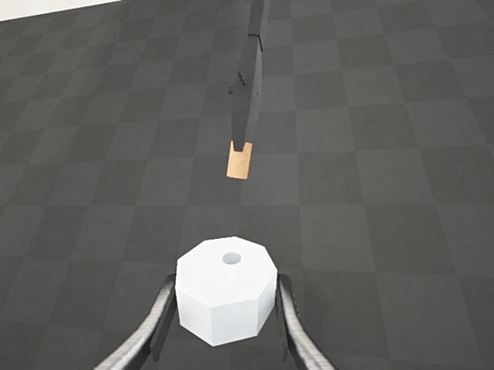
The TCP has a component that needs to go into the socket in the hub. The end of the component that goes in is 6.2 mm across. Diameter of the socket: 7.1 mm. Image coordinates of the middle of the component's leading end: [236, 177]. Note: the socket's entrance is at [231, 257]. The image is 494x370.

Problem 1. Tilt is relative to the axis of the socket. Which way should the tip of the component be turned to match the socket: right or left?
Right
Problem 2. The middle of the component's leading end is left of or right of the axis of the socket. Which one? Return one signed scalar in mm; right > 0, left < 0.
+2
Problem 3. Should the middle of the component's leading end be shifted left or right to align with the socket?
left
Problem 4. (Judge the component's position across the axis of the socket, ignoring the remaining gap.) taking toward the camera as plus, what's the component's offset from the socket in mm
+1 mm
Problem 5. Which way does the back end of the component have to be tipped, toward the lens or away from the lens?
Toward the lens
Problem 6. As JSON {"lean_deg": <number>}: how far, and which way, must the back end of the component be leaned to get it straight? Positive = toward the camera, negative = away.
{"lean_deg": 12}
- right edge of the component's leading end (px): [247, 178]
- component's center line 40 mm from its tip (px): [256, 37]
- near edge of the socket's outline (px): [231, 264]
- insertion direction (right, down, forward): [-0.01, 0.94, 0.33]
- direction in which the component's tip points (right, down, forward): [-0.14, 0.98, 0.11]
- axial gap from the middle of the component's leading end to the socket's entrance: 30 mm
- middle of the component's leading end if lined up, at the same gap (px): [229, 176]
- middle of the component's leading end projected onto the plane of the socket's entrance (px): [237, 259]
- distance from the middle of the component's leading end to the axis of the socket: 2 mm
